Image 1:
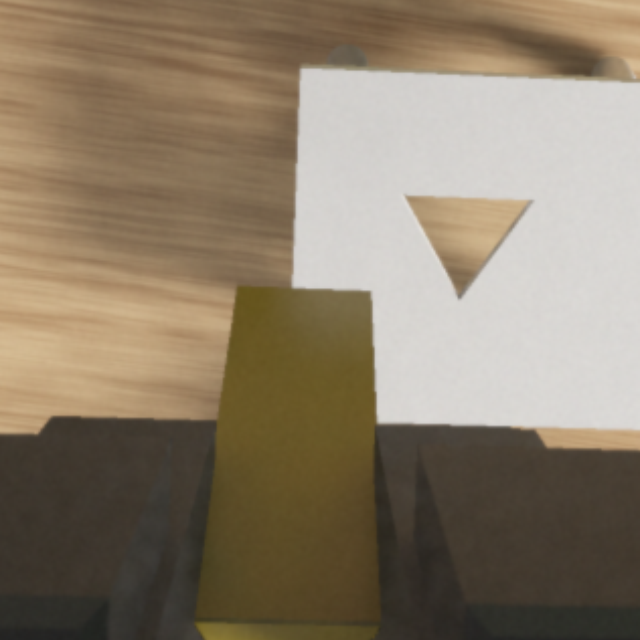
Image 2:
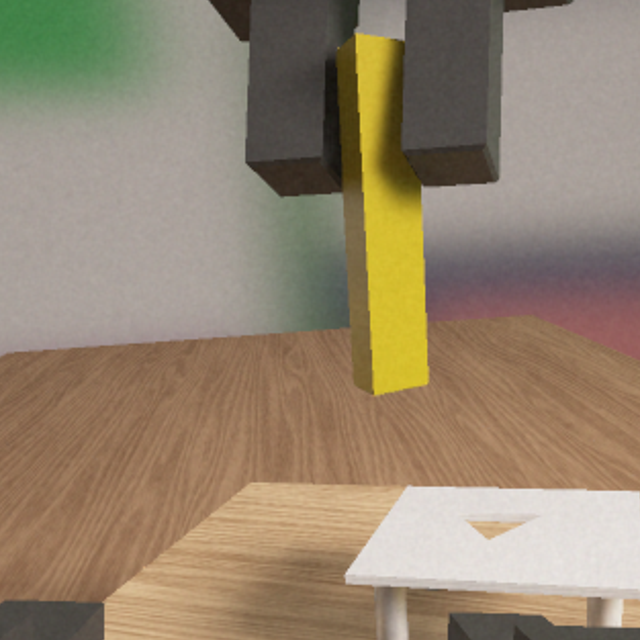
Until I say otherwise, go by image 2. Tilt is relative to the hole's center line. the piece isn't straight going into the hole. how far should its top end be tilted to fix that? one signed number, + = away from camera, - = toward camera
-2.4°
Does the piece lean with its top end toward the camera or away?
away
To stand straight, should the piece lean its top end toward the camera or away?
toward
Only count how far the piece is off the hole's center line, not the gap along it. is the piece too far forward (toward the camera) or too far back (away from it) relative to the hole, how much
too far back, 3.6 mm
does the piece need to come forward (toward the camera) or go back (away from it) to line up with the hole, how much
forward, 3.6 mm
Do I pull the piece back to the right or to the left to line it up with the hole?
right
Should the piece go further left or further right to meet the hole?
right
